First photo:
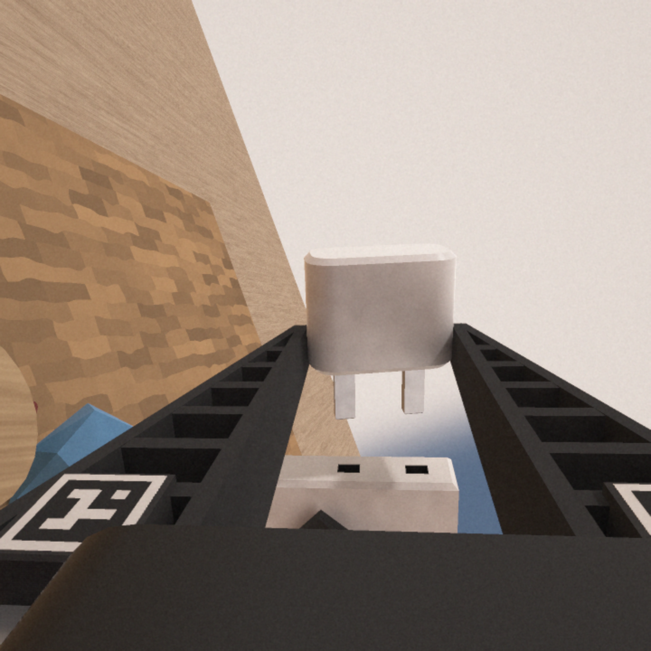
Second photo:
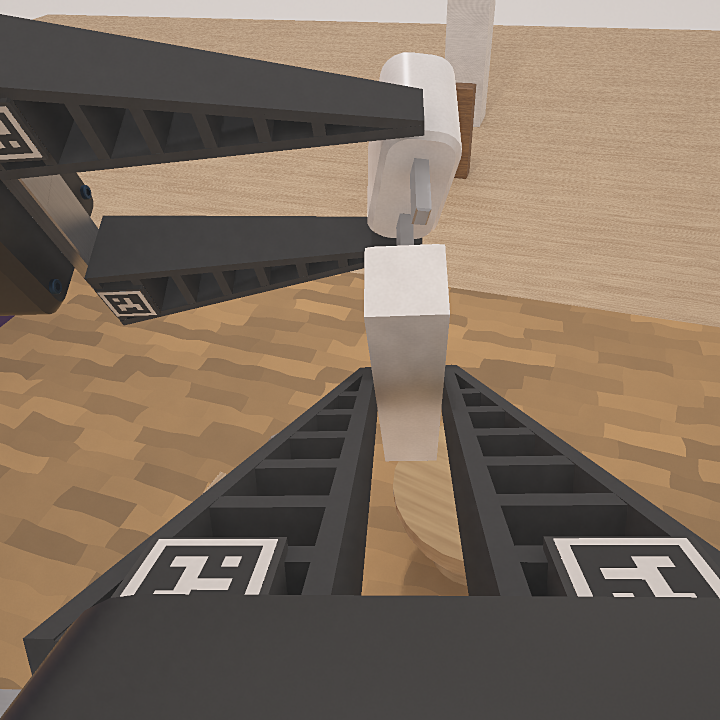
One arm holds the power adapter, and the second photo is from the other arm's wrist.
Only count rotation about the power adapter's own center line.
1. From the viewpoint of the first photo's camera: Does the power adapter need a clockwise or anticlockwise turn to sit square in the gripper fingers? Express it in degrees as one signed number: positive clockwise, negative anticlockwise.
12
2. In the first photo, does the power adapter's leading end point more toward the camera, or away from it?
Away
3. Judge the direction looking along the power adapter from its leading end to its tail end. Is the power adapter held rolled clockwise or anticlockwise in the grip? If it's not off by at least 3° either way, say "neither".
Clockwise
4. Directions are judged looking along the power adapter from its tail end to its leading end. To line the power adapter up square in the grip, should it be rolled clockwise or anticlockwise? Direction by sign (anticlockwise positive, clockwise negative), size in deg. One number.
-12
